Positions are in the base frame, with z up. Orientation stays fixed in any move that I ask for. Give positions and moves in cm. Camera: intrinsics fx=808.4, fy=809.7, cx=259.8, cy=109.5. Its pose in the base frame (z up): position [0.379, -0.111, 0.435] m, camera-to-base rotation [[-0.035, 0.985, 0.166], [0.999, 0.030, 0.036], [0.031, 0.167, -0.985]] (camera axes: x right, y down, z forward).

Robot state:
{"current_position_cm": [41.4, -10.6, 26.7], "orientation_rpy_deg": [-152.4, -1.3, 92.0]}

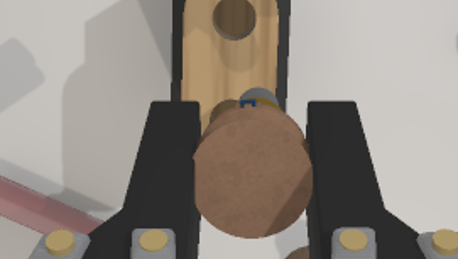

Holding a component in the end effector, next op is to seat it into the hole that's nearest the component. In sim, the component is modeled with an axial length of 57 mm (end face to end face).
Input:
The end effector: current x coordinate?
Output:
41.4 cm
